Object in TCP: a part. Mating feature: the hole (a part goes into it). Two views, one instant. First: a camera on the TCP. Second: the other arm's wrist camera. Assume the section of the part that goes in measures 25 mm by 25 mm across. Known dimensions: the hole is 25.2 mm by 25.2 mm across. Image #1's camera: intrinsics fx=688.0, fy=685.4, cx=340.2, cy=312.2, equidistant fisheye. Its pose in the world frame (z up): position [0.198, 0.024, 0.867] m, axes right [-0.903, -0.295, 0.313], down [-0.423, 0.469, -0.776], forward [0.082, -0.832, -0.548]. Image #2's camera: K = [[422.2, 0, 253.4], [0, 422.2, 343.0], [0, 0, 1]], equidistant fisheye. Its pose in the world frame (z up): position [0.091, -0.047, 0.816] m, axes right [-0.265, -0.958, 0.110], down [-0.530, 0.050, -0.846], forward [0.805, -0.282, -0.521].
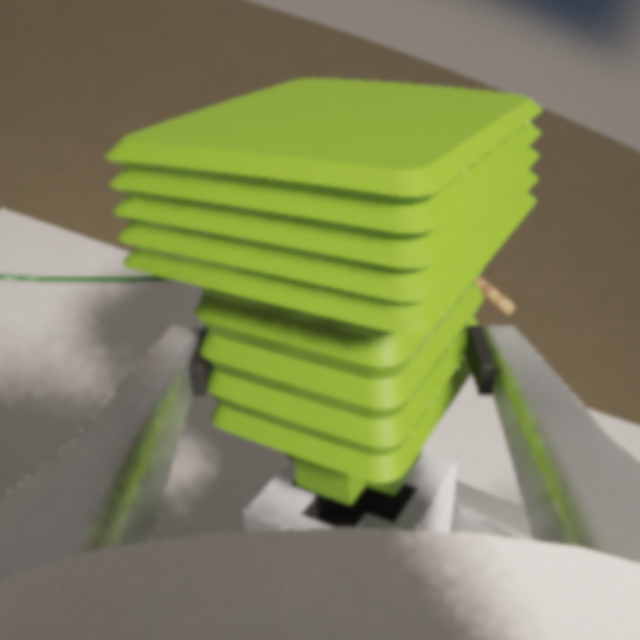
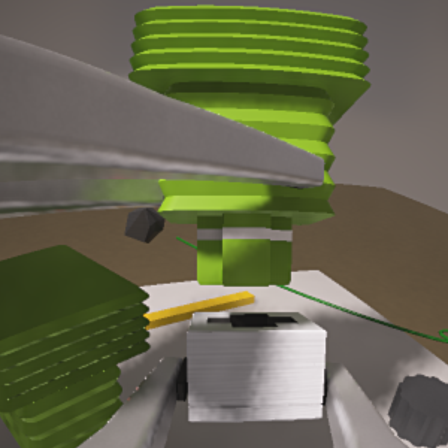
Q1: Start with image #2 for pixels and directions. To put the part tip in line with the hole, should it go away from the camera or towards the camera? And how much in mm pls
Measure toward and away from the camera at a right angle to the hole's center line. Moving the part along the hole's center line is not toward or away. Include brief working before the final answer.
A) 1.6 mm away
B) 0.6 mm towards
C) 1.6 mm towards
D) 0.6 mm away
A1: Image #2: tip at [243, 283], hole at [251, 320]
Image #1: tip at [353, 460], hole at [354, 487]
Let g be the gap along the axis, d the offset away from image #2's camera, and s the offset to the right in image #2
s ≈ -2.5 mm
In image #2 it looks 10.1 mm out along the axis: 0.99 g + 0.15 d = 10.1
In image #1 it looks 0.0 mm across the axis (right is positive): -0.84 d + 0.54 s = 0.0
Solving: g = 10.4 mm, d = -1.6 mm
=> A
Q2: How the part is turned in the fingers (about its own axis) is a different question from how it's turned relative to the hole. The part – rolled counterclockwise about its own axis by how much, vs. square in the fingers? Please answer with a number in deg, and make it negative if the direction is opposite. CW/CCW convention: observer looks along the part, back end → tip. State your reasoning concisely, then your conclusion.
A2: Across its tip, its midline runs from [200, 283] to [285, 284]
Square in the fingers, that would run from [204, 284] to [277, 282]
So it's rolled about 29° clockwise
=> -29
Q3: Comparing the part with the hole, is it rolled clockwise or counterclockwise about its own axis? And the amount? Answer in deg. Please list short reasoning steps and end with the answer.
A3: Across its tip, its midline runs from [200, 283] to [285, 284]
Matched to the hole, that would run from [200, 283] to [285, 284]
So it's rolled about 0°
=> 0°
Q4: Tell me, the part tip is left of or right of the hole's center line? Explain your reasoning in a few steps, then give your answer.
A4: Tip at [243, 283], hole at [251, 320]
Gap along the axis ≈ 10.4 mm
Pushed straight in, it lands at [242, 320]
Its miss has a component of 8.7 px left
Scale that way ≈ 3.54 px/mm
Offset = 8.7 / 3.54 = 2.5 mm
=> Left
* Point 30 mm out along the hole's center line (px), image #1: [352, 373]
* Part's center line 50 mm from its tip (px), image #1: [347, 231]
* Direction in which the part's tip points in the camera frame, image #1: [0.03, 0.88, 0.48]
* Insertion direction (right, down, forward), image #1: [0.02, 0.87, 0.48]
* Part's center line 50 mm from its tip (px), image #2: [245, 110]
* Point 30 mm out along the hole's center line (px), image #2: [252, 213]
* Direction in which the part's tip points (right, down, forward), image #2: [-0.01, 0.98, 0.20]
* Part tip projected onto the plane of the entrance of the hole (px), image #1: [354, 496]
